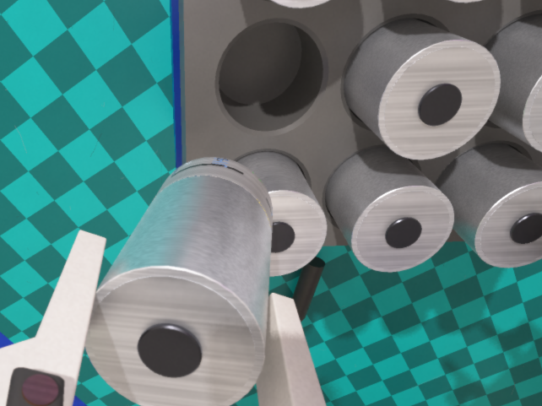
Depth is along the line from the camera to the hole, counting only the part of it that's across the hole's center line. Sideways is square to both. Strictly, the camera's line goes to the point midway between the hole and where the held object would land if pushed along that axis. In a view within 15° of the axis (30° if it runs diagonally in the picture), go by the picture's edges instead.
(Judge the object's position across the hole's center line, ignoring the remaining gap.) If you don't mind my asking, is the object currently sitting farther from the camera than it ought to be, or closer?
farther
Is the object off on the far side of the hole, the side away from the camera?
Yes
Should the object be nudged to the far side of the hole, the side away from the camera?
No
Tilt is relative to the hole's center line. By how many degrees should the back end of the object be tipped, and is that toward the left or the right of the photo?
9°, toward the right.
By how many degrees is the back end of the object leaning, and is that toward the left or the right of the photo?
9°, toward the left.
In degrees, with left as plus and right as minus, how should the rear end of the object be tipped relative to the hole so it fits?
-9°
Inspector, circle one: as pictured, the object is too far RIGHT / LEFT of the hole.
Left
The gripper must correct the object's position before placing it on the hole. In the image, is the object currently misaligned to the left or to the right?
To the left
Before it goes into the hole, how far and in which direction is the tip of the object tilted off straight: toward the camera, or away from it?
10° away from the camera
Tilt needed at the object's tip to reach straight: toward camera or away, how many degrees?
Toward, 10°
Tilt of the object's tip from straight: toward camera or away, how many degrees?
Away, 10°
